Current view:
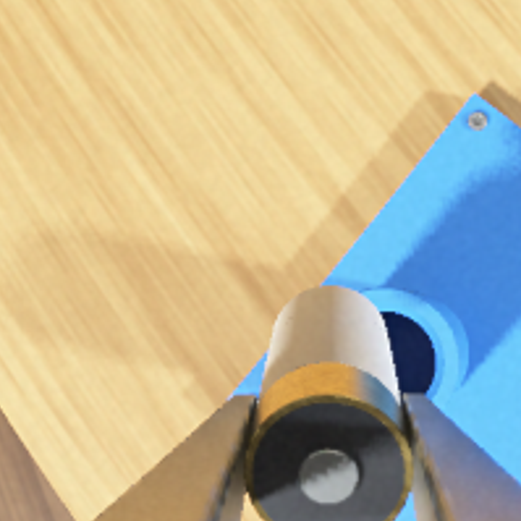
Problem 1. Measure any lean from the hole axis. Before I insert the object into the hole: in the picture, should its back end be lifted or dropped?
Lifted
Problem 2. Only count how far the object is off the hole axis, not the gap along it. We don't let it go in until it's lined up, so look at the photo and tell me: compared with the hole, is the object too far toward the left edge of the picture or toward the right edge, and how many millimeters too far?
Toward the left edge, 6.3 mm
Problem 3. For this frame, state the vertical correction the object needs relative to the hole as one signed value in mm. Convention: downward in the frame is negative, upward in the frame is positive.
-5.5 mm
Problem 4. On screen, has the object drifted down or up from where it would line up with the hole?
Up
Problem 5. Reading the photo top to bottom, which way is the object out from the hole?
Toward the top
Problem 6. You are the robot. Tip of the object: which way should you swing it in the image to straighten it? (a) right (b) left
a
